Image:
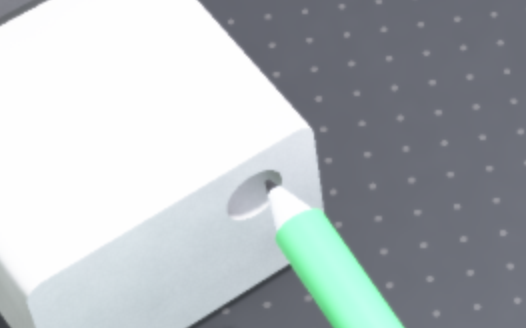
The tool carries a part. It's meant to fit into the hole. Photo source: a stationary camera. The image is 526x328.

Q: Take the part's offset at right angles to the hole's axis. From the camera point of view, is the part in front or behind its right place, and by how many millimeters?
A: In front, 10 mm
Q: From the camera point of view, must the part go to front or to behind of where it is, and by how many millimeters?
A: To behind, 10 mm
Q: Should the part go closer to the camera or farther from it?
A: Farther
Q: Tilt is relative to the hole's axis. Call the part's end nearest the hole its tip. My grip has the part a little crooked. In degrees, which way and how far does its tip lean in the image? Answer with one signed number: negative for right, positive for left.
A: -5°
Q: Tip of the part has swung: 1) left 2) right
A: 2
